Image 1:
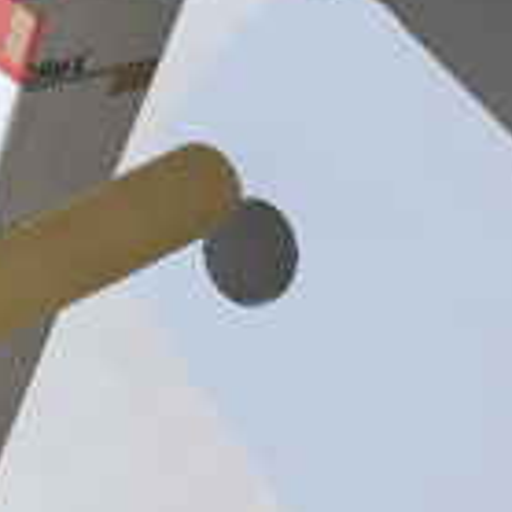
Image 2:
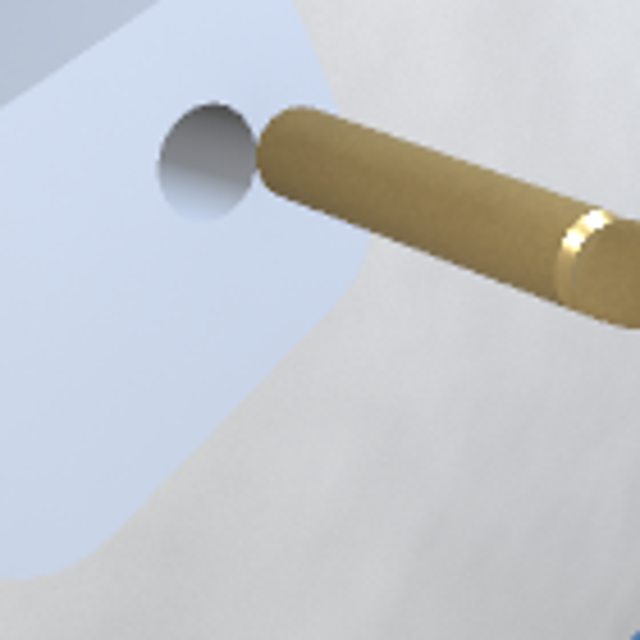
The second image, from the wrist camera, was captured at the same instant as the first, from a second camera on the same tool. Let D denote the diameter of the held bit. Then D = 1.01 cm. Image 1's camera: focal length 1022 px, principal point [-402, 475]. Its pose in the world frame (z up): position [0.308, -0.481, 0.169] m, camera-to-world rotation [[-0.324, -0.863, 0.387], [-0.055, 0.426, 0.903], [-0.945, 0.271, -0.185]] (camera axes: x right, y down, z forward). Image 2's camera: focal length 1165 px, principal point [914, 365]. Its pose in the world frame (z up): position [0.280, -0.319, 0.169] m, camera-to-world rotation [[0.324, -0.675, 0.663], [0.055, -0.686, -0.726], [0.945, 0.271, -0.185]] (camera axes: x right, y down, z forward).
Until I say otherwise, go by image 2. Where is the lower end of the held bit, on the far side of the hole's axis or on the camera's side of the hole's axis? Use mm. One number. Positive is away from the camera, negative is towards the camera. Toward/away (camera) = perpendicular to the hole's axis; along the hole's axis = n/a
7.6
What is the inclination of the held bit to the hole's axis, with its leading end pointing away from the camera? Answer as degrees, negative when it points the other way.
10
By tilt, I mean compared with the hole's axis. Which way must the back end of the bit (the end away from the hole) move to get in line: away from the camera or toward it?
Away from the camera
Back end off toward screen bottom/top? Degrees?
Toward screen bottom, 4°
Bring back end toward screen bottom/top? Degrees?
Toward screen top, 4°
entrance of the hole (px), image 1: [248, 252]
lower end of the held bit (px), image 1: [207, 184]
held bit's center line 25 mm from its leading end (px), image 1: [21, 276]
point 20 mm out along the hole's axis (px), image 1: [91, 296]
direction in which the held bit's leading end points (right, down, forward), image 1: [0.88, -0.44, 0.17]
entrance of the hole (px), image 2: [209, 163]
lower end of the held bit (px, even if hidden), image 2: [292, 150]
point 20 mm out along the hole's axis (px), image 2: [380, 212]
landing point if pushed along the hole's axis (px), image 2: [273, 145]
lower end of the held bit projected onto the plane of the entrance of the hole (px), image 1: [224, 179]
